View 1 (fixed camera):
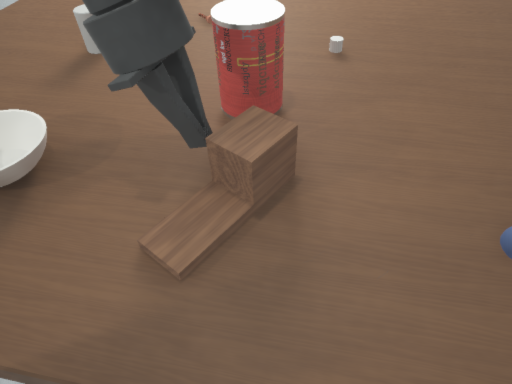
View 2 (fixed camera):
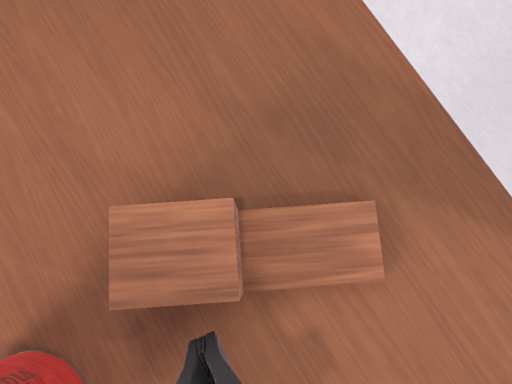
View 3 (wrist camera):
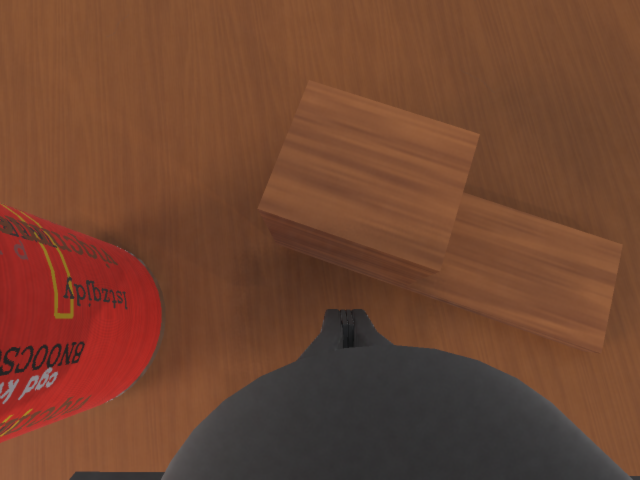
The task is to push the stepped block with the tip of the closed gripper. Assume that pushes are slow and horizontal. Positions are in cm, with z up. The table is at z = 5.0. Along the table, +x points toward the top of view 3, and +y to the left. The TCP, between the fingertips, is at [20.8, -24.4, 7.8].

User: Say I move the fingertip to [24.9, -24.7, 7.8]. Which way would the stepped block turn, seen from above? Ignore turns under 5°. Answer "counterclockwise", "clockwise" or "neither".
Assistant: clockwise

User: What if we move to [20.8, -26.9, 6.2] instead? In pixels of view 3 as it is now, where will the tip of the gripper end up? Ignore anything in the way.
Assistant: [402, 336]
